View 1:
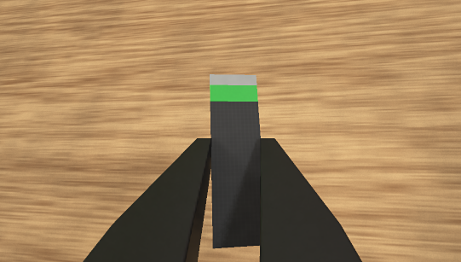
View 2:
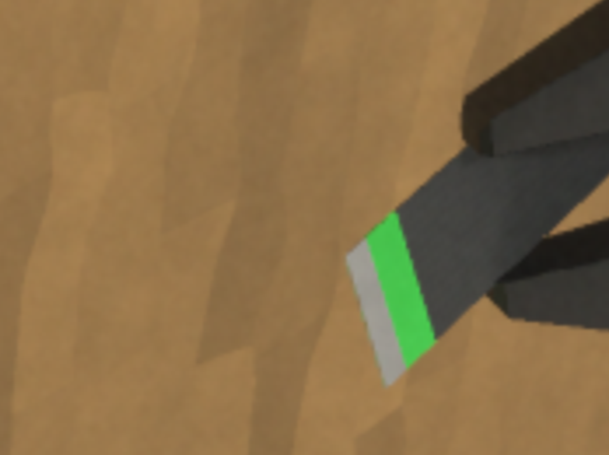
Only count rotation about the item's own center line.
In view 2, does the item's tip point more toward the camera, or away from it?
Toward
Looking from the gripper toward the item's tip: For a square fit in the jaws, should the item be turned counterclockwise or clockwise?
Counterclockwise
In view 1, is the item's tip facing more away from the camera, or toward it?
Away
